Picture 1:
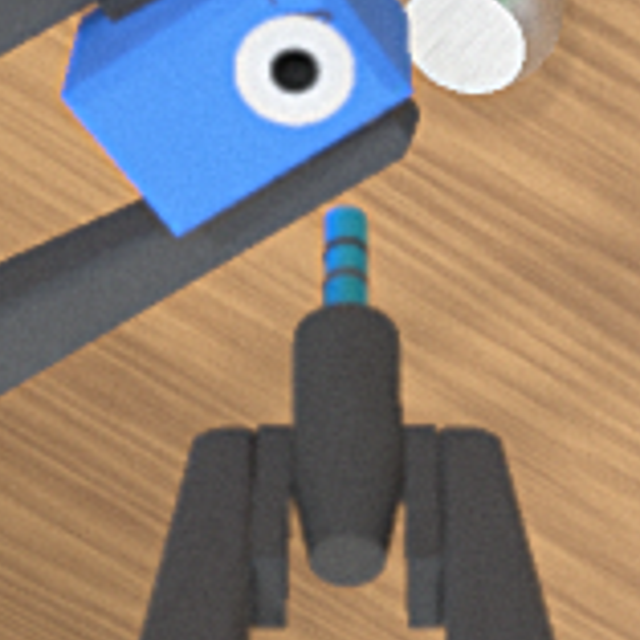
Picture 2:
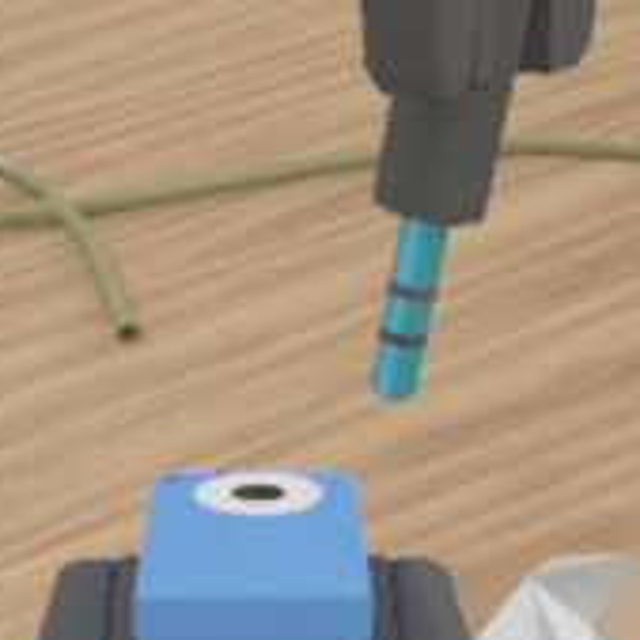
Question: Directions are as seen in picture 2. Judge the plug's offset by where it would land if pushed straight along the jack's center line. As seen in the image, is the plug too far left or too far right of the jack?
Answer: Too far right

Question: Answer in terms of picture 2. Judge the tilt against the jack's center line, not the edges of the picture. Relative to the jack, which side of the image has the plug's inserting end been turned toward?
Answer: Left

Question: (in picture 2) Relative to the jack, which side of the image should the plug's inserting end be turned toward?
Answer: Right

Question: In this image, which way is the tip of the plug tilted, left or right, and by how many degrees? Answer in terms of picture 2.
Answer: Left, 9 degrees

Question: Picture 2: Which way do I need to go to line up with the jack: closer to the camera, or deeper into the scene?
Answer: Deeper into the scene.

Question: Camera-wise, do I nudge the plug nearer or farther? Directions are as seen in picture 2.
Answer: farther

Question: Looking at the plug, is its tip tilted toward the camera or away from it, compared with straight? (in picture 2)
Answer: away

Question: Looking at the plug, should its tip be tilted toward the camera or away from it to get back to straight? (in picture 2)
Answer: toward
